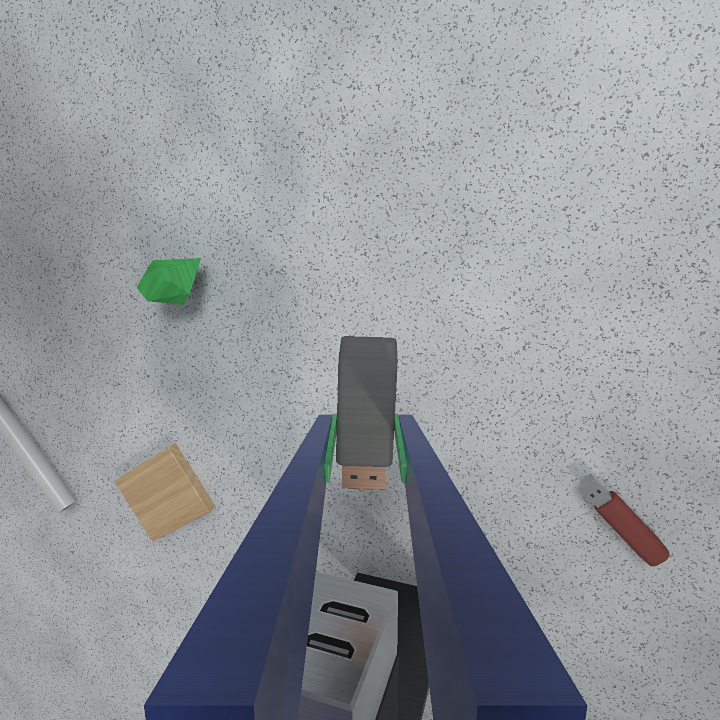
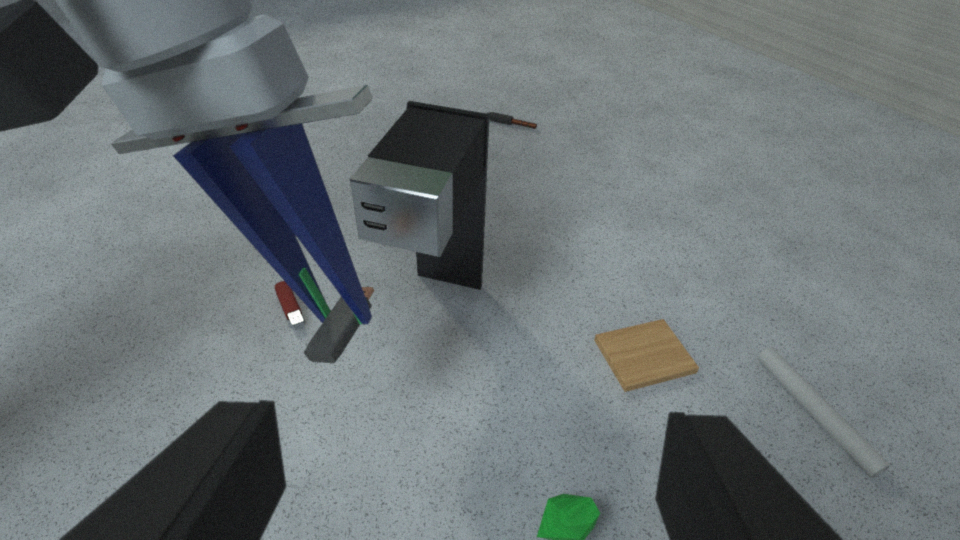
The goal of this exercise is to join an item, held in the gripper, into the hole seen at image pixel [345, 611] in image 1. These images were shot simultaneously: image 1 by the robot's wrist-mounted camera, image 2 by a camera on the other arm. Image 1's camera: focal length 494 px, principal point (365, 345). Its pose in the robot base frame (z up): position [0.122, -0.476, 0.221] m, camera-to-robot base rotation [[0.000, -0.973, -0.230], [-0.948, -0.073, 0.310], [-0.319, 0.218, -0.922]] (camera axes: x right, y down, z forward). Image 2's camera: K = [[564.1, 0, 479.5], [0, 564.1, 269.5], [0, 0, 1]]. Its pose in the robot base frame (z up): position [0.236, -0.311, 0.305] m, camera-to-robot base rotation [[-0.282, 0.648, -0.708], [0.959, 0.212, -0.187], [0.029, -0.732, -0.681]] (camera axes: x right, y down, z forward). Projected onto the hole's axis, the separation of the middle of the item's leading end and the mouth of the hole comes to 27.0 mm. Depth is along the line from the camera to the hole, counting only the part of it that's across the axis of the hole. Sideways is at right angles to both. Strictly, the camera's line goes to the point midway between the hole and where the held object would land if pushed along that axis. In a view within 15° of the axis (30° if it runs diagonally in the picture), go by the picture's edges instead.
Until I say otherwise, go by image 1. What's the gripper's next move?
Swing the item's rear end 2.1 degrees left, pivoting on its leading end. Turn it 18.6 degrees clockwise, as seen from its rear end. Move the item 5.7 mm left and 23.7 mm to the near side. Then guide it straight in.
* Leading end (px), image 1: (363, 486)
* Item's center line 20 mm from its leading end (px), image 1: (365, 428)
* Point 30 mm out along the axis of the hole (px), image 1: (344, 519)
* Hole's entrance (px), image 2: (375, 225)
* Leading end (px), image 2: (364, 289)
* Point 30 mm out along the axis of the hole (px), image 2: (351, 259)
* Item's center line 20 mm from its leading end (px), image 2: (347, 315)
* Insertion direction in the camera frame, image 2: [0.28, -0.65, 0.71]
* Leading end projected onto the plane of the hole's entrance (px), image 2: (383, 258)
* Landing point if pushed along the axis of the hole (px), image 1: (363, 558)

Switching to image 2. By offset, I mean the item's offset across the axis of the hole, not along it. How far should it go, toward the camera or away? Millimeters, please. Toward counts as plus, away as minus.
+19.7 mm

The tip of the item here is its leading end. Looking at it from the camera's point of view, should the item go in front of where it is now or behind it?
front

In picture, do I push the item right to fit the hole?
No

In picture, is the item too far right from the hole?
Yes
